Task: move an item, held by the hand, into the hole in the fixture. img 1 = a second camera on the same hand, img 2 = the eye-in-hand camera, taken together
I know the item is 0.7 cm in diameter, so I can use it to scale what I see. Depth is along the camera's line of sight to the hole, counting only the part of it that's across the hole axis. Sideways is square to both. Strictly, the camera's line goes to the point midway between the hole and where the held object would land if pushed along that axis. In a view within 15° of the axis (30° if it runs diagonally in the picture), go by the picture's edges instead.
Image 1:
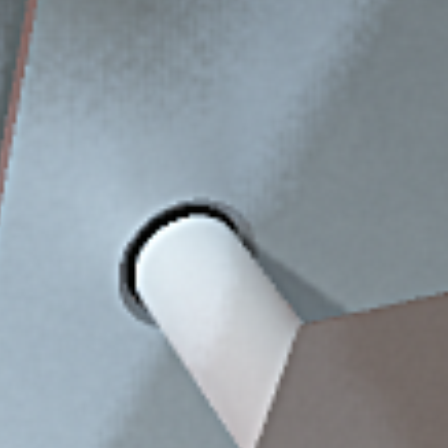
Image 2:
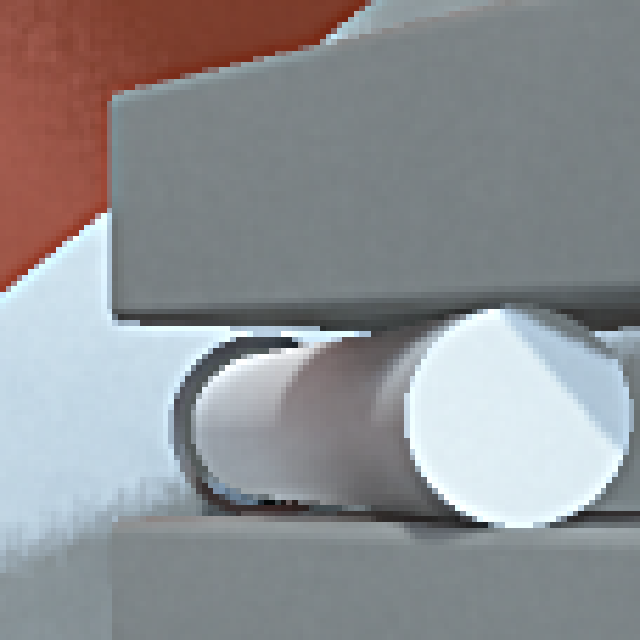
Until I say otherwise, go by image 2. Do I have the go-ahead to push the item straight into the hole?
Yes. It's lined up and straight, so slide it straight in.
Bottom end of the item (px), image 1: [187, 266]
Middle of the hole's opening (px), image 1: [187, 266]
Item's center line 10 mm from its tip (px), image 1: [243, 345]
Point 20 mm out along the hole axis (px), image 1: [305, 432]
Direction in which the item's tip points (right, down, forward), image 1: [-0.21, -0.61, 0.76]
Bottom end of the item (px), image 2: [264, 425]
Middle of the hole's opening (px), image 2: [264, 427]
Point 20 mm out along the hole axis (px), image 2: [333, 424]
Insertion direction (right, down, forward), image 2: [0.07, -0.01, 1.00]
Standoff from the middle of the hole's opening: 0 mm
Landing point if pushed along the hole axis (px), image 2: [264, 425]
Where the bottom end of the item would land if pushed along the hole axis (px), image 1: [186, 265]
